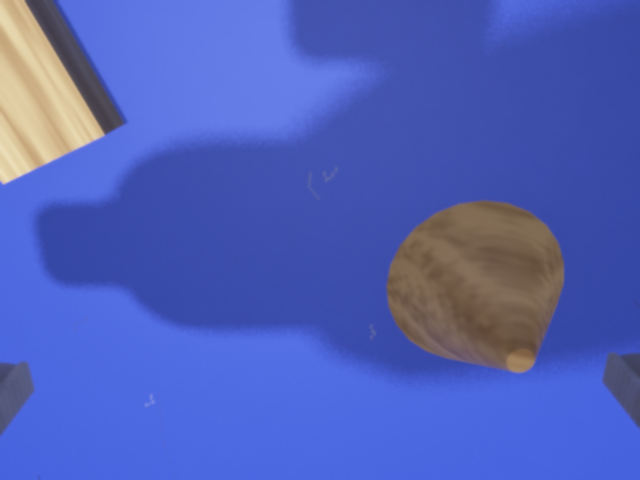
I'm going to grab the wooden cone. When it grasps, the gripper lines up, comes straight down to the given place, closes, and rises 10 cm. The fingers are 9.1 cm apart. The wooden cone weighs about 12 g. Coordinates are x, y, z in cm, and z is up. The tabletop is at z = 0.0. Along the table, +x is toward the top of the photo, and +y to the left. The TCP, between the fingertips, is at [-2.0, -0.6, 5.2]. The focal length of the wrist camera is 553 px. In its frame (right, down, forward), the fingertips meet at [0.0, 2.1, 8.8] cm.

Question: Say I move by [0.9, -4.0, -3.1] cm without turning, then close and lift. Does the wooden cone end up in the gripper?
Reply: No
